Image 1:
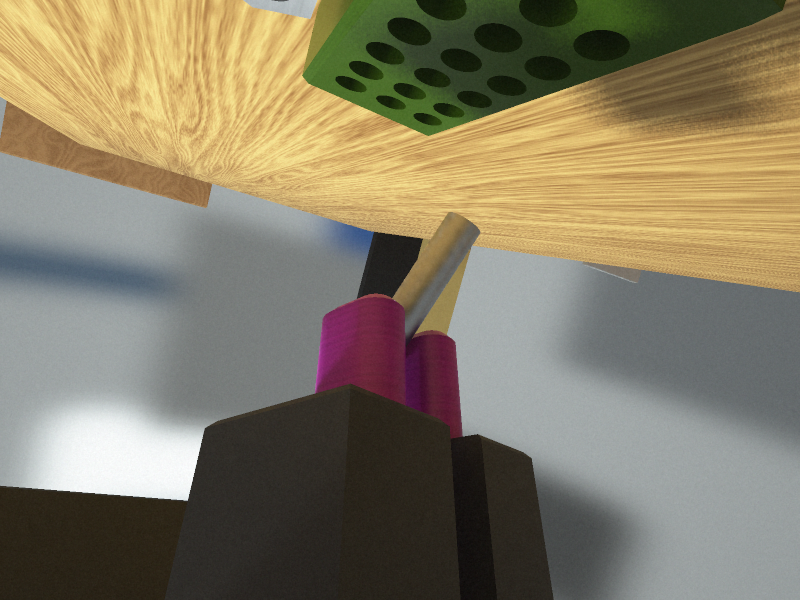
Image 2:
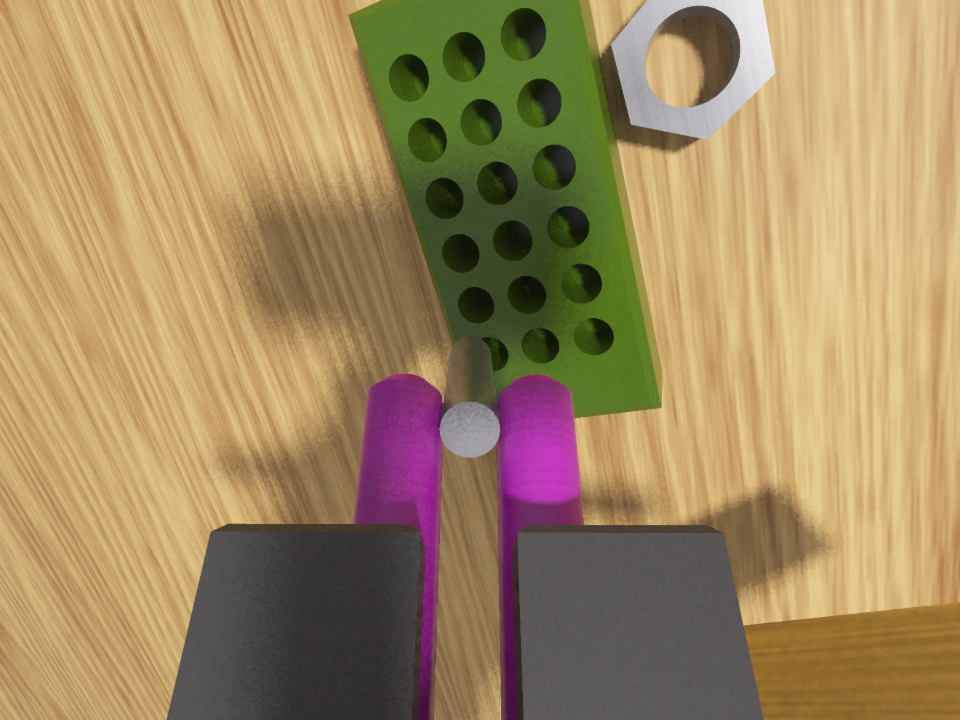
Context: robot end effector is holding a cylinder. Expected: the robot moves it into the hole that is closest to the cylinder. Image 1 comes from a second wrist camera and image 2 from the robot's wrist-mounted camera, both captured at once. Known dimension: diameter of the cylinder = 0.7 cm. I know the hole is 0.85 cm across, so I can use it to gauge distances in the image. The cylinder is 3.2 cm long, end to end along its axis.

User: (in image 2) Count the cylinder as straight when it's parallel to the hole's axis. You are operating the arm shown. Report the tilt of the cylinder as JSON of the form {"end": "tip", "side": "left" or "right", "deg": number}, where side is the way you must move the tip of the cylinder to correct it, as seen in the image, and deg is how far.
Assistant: {"end": "tip", "side": "right", "deg": 17}
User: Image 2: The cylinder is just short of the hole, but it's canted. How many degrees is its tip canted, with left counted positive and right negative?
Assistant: +17°
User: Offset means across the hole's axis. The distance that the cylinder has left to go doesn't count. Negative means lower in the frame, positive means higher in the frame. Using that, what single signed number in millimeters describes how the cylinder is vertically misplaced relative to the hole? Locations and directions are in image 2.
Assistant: -1.5 mm
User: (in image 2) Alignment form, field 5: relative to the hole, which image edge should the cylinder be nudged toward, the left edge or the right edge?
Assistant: Right edge
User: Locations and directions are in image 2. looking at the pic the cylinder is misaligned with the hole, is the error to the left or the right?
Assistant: to the left
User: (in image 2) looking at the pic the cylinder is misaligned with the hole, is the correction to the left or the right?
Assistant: to the right
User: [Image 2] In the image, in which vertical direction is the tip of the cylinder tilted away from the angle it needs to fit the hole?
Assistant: Down
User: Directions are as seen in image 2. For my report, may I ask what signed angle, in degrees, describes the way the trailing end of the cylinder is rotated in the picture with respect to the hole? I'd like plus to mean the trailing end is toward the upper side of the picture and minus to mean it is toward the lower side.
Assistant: +8°
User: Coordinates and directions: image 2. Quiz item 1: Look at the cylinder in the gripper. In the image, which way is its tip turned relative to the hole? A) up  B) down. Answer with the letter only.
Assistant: B
